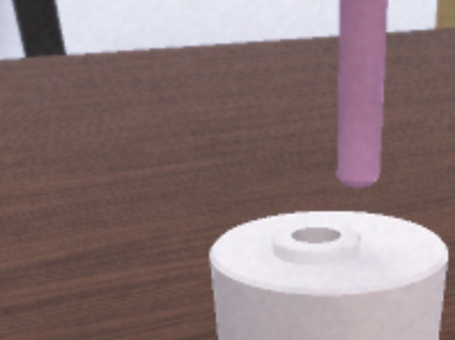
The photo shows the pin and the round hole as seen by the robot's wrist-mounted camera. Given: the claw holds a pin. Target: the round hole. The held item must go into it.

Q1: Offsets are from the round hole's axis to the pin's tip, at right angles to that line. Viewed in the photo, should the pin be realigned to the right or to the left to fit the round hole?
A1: Left
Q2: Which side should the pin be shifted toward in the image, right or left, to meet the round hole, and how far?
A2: Left, 8.5 mm
